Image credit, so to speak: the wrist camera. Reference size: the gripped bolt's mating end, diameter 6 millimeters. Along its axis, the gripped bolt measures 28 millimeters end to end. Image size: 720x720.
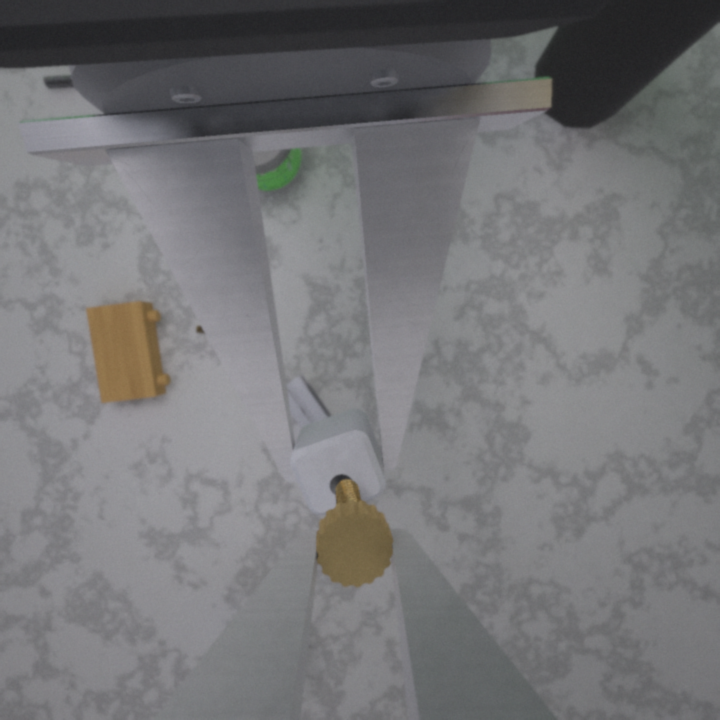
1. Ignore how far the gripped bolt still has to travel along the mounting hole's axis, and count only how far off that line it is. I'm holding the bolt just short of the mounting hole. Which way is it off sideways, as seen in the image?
Right.
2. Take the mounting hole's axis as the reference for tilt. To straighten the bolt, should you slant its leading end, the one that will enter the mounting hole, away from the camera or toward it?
toward
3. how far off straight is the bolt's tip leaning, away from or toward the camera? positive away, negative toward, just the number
+5°
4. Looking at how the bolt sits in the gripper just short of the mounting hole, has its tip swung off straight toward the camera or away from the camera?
Its tip has swung 5° away from the camera.
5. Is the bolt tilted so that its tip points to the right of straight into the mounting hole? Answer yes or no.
no
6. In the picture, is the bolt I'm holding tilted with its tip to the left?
Yes
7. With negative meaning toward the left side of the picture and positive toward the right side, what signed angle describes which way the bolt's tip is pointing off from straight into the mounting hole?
-4°
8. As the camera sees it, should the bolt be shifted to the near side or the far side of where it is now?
the far side
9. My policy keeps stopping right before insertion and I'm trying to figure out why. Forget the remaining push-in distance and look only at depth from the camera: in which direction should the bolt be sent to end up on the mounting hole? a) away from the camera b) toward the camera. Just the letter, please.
a
